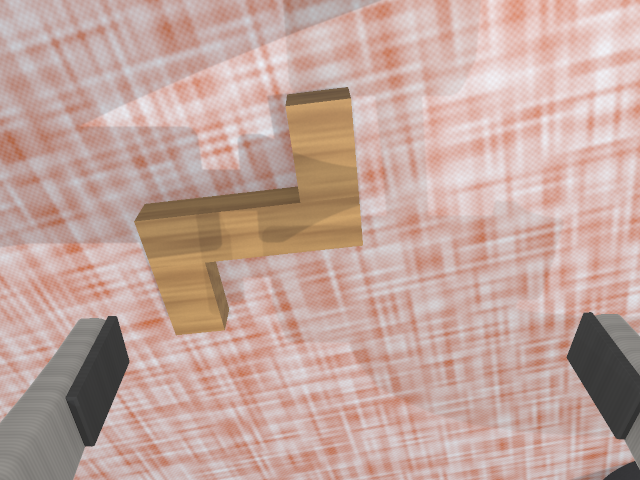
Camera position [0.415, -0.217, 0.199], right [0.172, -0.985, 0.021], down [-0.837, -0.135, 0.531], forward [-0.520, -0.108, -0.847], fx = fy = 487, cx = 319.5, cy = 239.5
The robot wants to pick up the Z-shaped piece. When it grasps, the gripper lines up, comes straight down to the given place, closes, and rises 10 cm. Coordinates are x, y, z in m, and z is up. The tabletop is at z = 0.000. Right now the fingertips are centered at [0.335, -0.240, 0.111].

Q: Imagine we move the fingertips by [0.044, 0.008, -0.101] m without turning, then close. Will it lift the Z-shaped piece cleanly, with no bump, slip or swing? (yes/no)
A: no
